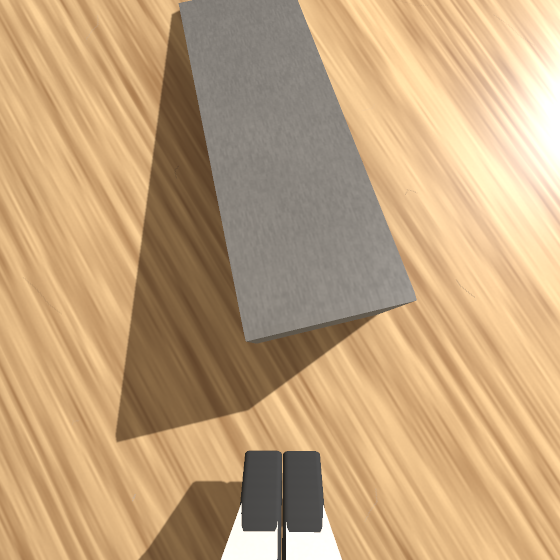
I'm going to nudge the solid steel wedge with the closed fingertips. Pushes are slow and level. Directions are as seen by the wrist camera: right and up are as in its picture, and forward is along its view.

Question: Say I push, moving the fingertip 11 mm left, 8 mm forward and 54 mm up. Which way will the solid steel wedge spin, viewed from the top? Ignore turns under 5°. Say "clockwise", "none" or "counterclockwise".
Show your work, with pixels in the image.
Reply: The push goes from [282, 474] to [242, 275].
In the image, it goes mostly up.
The center of mass is at [286, 186].
The push's line passes left of the center of mass.
Pushing up, left of the center of mass, turns it clockwise.
Answer: clockwise
